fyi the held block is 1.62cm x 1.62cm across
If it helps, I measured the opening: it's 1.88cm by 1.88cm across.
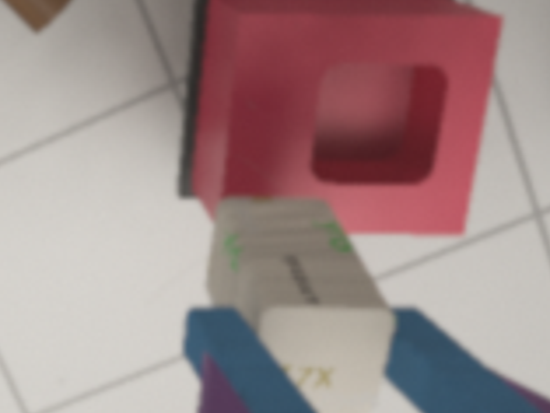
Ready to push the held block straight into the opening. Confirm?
Not yet. Tilt the held block's tail end 9 deg toward the top of the picture, pivoting on its tip. Move the held block 19 mm right and 15 mm toward the top of the picture. Then slide it straight in.

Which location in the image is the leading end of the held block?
(266, 247)

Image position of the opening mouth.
(378, 125)

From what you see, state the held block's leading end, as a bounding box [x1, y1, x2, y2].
[203, 196, 332, 297]

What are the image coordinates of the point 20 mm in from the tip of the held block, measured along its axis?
(298, 317)

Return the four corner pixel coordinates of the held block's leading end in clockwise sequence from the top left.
(217, 196), (332, 198), (313, 297), (203, 294)

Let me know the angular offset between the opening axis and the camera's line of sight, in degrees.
21

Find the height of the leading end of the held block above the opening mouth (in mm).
16

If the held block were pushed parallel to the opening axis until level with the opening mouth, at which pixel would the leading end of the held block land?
(244, 216)
